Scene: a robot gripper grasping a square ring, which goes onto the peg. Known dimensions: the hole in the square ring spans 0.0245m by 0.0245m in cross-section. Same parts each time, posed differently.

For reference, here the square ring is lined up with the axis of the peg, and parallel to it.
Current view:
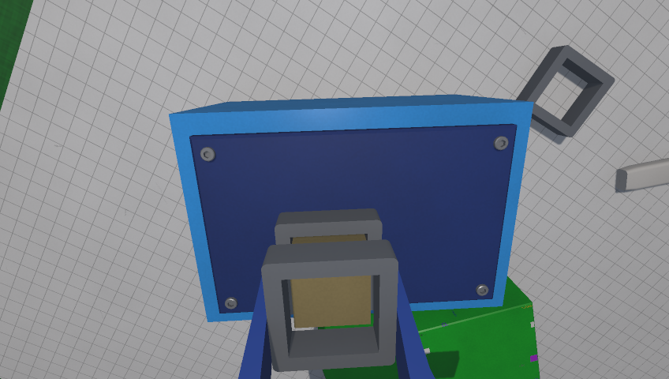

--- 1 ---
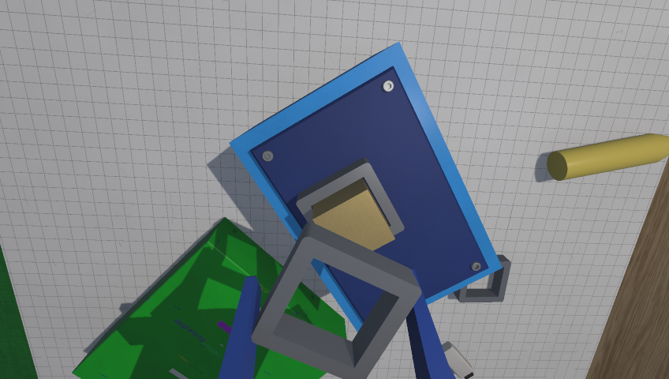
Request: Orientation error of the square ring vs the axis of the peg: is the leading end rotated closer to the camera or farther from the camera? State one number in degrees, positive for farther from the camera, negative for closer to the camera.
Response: 3
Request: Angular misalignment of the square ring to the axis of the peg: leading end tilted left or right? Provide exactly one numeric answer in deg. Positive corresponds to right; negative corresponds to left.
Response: 1
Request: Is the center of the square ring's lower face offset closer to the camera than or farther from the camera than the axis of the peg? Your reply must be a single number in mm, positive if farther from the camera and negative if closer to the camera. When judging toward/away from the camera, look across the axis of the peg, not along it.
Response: 4.6
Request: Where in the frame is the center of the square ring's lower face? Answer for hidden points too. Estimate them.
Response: (334, 293)
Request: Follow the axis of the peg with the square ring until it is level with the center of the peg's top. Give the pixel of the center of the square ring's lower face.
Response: (331, 244)

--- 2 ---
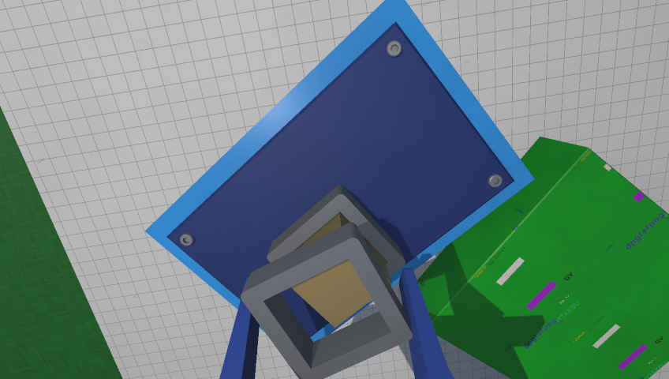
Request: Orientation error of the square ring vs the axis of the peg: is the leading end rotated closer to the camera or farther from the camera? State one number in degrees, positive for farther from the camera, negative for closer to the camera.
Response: 1
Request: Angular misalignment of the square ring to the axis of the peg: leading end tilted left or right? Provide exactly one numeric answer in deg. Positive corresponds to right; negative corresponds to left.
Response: 1
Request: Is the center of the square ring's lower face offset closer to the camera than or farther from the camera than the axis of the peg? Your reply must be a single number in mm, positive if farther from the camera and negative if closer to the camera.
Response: 2.0
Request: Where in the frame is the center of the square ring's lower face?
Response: (329, 293)
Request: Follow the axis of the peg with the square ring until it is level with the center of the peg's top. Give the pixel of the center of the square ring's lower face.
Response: (329, 288)

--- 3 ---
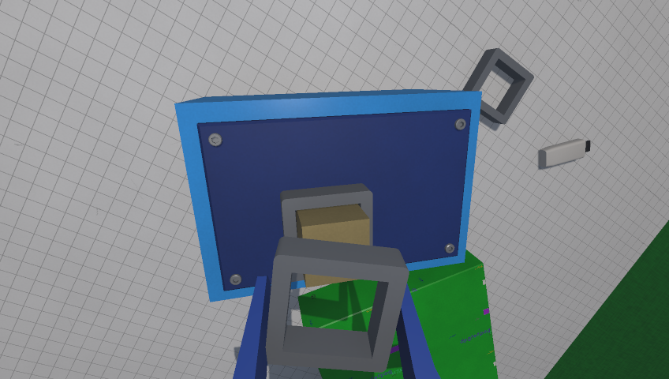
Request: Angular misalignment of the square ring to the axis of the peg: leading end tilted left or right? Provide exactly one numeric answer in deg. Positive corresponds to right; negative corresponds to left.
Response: 10
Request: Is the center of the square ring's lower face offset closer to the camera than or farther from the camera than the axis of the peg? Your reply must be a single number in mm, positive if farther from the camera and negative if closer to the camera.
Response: 1.1
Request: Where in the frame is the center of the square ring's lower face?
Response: (332, 293)
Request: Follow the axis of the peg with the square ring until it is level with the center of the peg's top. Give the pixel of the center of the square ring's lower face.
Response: (322, 263)

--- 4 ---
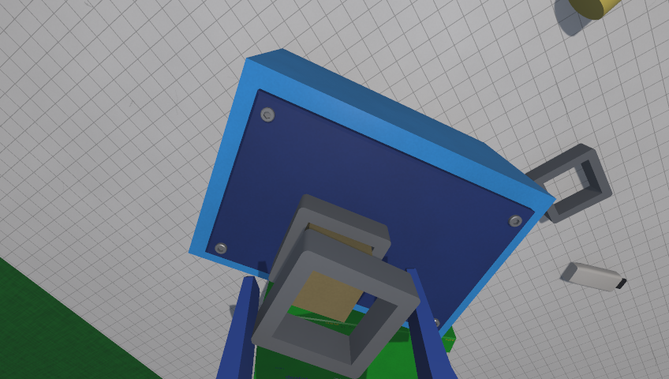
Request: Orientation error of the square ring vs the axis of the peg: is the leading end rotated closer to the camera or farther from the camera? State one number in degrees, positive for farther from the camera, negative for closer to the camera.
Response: 2
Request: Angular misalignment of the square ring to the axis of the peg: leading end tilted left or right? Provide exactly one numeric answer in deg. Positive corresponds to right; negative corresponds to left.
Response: -3
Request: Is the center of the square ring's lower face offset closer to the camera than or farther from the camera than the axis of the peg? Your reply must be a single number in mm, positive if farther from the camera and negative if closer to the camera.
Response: -4.2
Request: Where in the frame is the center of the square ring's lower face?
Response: (333, 294)
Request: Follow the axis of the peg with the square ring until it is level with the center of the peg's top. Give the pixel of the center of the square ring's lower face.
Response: (333, 277)
